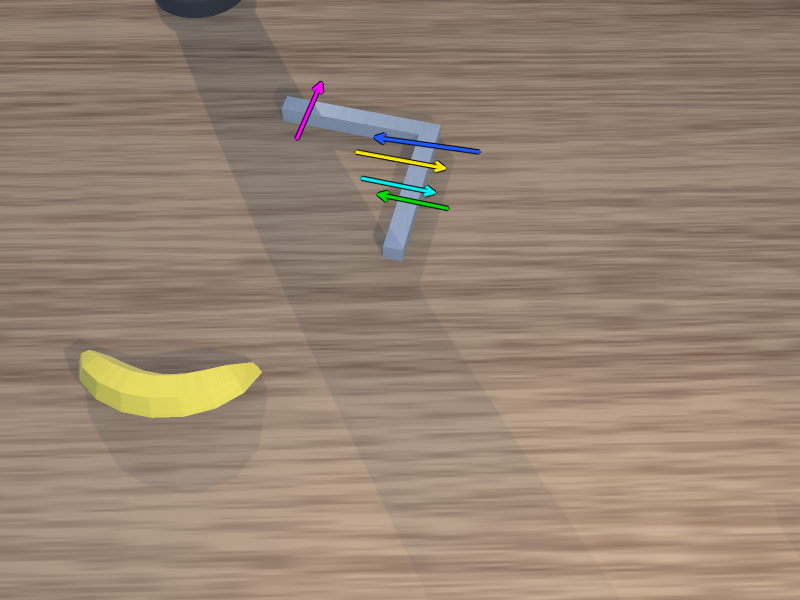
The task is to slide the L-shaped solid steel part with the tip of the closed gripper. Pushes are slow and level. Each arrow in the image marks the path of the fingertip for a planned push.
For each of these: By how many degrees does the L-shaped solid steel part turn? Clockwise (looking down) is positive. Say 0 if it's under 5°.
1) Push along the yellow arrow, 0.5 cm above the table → 0
